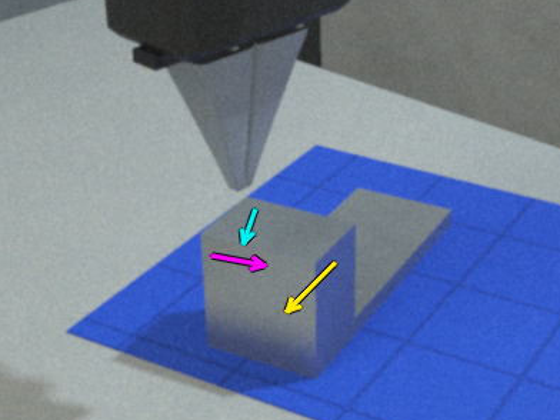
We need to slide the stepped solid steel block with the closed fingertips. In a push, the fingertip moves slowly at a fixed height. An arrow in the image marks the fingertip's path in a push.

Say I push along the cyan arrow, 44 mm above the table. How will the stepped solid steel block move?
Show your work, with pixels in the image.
The push goes from (255, 210) to (243, 242).
In the image, it goes mostly down.
The center of mass is at (307, 274). Projected to the push's height, it's at (307, 236).
The push's line passes left of the center of mass.
Pushing down, left of the center of mass, turns it counterclockwise.
Answer: It slides, and turns counterclockwise by about 10° (seen from above).
